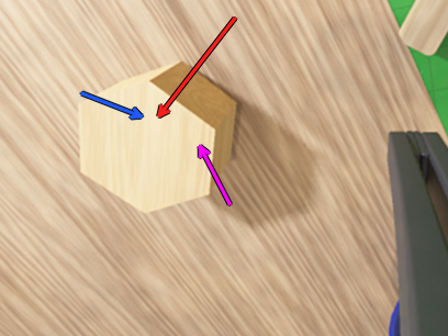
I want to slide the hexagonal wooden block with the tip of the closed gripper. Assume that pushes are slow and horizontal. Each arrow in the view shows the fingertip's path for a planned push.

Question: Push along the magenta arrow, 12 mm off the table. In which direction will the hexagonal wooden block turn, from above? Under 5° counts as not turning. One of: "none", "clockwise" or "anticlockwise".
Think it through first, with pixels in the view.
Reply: The push goes from (229, 203) to (200, 146).
In the view, it goes mostly up.
The center of mass is at (163, 135). Projected to the push's height, it's at (170, 128).
The push's line passes right of the center of mass.
Pushing up, right of the center of mass, turns it counterclockwise.
Answer: anticlockwise
